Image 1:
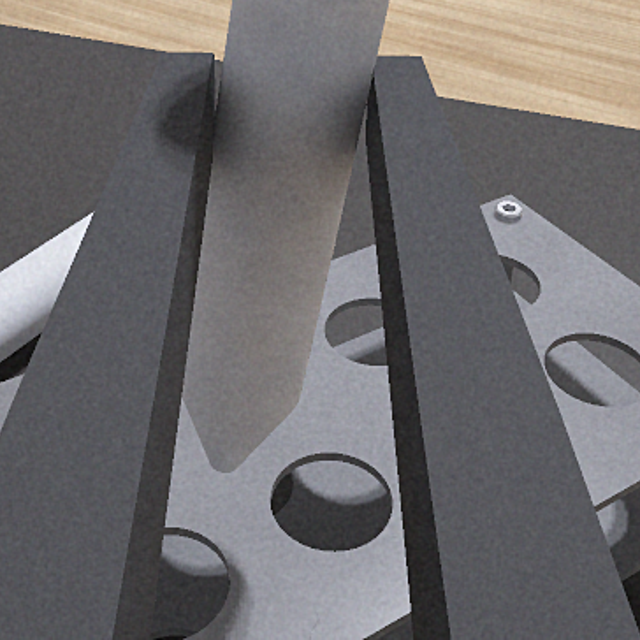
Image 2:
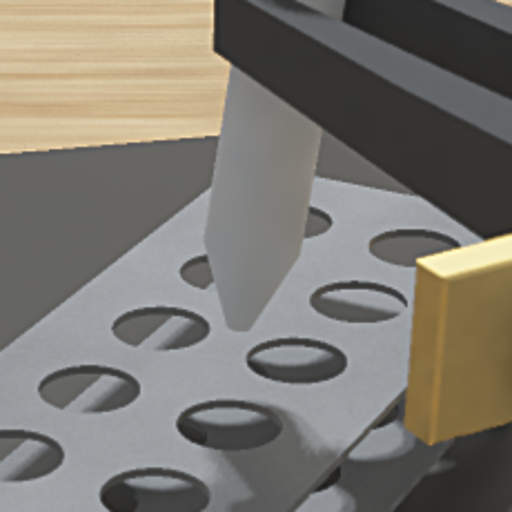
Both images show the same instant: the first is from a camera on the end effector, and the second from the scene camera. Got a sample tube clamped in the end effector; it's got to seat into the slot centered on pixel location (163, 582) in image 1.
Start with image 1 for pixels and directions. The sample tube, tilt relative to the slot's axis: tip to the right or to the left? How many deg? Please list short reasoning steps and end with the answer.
Tip at (224, 461)
50 mm back along its center line: (282, 150)
If it were straight, that would be at (217, 146)
The difference has a component of 64.7 px to the right
At about 8.78 px/mm, that's 64.7 / 8.78 = 7.4 mm
Its tail end leans asin(7.4 / 50) = 9° that way, so its tip points to the left
Answer: Left, 9°

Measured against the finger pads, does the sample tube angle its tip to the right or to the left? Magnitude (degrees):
Left, 8°

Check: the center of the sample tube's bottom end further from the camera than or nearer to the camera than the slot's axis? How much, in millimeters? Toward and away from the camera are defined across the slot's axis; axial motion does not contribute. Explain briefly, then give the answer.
Image 1: tip at (224, 461), slot at (163, 582)
Image 2: tip at (238, 327), slot at (229, 424)
Let g be the gap along the axis, d the offset away from image 1's camera, and s the offset to the right in image 1
s ≈ 8.8 mm
In image 1 it looks 14.1 mm out along the axis: 0.61 g + 0.79 d - 0.04 s = 14.1
In image 2 it looks 16.6 mm out along the axis: 0.88 g + 0.37 d + 0.31 s = 16.6
Solving: g = 12.0 mm, d = 9.1 mm
Answer: Further, 9.1 mm

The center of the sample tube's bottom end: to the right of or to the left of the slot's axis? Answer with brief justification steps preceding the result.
Tip at (224, 461), slot at (163, 582)
Gap along the axis ≈ 12.0 mm
Pushed straight in, it lands at (225, 521)
Its miss has a component of 64.5 px to the right
Scale that way ≈ 7.32 px/mm
Offset = 64.5 / 7.32 = 8.8 mm
Answer: Right
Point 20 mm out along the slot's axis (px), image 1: (156, 476)
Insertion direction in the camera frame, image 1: [-0.01, 0.87, 0.49]
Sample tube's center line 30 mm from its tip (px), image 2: (266, 159)
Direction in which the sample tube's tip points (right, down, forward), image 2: [-0.09, 0.89, 0.44]
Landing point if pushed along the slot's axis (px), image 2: (236, 389)

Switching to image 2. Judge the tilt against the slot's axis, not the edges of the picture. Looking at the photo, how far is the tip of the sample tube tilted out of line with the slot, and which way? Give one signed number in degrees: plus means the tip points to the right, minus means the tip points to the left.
-7°

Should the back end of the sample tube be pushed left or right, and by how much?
Left, 7°

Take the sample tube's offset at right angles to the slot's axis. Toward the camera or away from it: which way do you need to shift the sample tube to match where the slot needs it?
Toward

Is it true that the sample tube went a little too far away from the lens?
Yes
